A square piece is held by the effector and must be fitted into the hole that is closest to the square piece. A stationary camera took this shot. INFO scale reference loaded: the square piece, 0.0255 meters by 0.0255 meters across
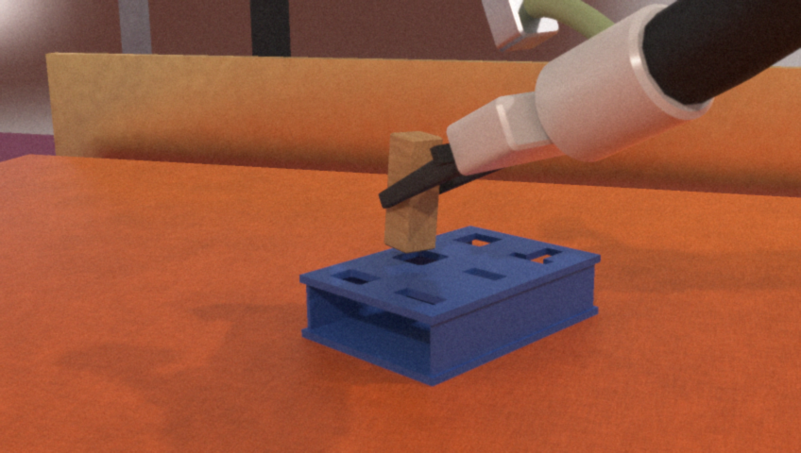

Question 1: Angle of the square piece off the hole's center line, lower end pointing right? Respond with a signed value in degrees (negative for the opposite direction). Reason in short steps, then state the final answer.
Lower end at [409, 246]
50 mm back along its center line: [414, 173]
If it were straight, that would be at [408, 172]
The difference has a component of 5.4 px right
At about 1.54 px/mm, that's 5.4 / 1.54 = 3.5 mm
Its back end leans asin(3.5 / 50) = 4° that way, so its lower end points left
Answer: -4
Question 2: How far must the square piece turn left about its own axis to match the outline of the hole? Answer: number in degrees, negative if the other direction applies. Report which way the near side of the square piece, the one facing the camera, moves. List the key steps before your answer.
Across its lower end, its midline runs from [395, 249] to [423, 244]
Matched to the hole, that would run from [397, 249] to [421, 244]
So it's rolled about 9° left
Answer: -9
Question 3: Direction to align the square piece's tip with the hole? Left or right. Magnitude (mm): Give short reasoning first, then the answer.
Lower end at [409, 246], hole at [420, 257]
Gap along the axis ≈ 8.6 mm
Pushed straight in, it lands at [409, 259]
Its miss has a component of 10.7 px left
Scale that way ≈ 1.5 px/mm
Offset = 10.7 / 1.5 = 7.1 mm
Answer: Right, 7.1 mm
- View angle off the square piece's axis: 74°
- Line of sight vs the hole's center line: 74°
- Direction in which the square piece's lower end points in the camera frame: [-0.06, 0.96, 0.26]
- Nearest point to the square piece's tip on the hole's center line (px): [420, 244]
